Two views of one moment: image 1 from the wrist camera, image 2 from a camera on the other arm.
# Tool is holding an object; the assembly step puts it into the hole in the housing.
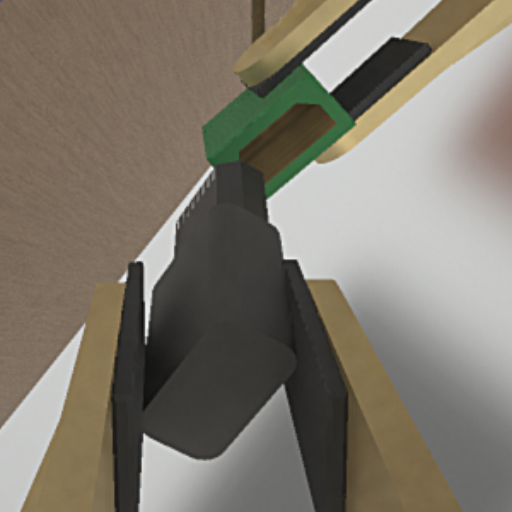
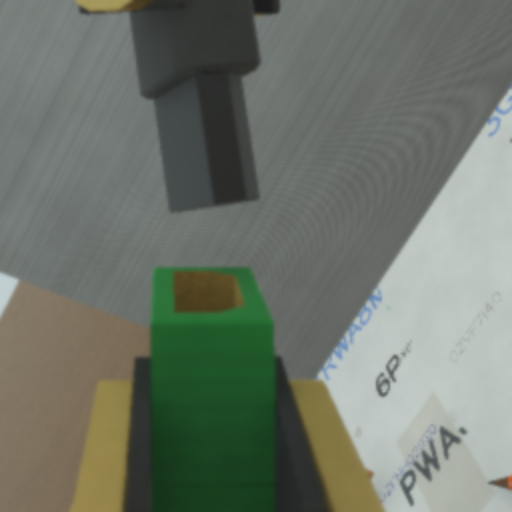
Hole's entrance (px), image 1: (281, 142)
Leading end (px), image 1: (214, 202)
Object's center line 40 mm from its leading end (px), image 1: (215, 378)
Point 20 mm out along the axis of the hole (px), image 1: (300, 178)
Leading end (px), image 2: (215, 206)
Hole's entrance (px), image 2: (206, 289)
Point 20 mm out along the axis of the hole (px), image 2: (205, 125)
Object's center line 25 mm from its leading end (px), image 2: (190, 30)
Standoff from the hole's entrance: 0.77 cm
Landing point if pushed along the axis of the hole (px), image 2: (216, 261)
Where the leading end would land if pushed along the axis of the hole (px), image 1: (212, 187)

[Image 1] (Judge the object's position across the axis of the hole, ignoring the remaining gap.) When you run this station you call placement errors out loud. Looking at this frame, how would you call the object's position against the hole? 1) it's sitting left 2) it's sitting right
1

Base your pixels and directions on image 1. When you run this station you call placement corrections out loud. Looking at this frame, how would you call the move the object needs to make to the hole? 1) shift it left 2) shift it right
2

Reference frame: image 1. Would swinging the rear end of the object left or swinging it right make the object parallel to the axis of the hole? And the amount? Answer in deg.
Right, 6.5°

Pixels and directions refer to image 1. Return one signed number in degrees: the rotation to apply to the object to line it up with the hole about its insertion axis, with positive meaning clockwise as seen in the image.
17.5

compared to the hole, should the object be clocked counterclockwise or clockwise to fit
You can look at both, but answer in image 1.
clockwise

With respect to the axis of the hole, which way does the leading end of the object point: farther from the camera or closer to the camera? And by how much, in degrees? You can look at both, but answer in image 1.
Closer, 11.0°

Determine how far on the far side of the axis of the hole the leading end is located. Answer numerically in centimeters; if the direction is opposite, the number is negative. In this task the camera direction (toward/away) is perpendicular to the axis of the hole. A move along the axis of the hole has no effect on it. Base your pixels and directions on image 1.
0.42

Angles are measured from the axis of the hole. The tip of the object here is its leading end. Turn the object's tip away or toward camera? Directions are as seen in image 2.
away

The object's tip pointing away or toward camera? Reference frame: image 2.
toward

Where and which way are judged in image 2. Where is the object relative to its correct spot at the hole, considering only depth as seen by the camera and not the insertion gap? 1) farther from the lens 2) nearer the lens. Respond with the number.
1

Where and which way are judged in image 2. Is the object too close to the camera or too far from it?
Too far
